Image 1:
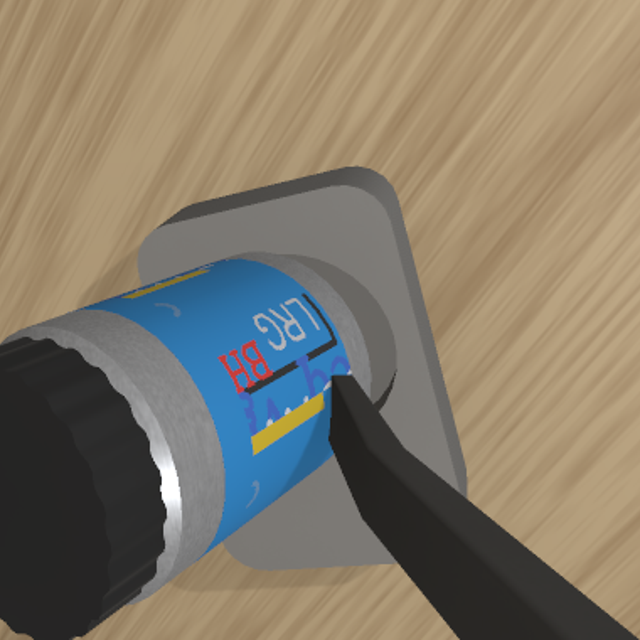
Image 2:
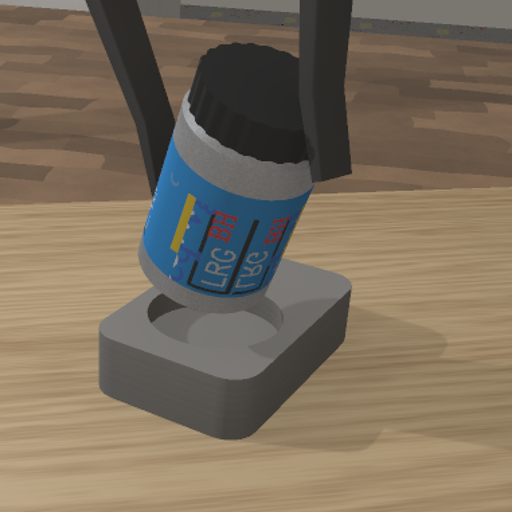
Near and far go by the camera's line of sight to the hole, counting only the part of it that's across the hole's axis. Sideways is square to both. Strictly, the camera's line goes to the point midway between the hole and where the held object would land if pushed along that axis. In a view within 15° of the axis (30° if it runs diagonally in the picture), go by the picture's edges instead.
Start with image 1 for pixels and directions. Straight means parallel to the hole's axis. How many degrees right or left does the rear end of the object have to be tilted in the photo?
20° right.

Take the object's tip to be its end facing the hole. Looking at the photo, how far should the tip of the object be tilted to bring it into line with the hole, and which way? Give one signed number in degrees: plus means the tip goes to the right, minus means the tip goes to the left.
-20°

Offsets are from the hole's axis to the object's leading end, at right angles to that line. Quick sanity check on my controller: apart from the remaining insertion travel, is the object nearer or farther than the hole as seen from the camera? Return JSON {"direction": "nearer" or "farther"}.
{"direction": "nearer"}

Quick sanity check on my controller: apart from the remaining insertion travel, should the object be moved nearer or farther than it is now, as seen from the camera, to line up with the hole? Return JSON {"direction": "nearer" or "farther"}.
{"direction": "farther"}

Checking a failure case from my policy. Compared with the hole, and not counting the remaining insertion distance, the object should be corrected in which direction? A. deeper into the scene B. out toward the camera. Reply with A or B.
A
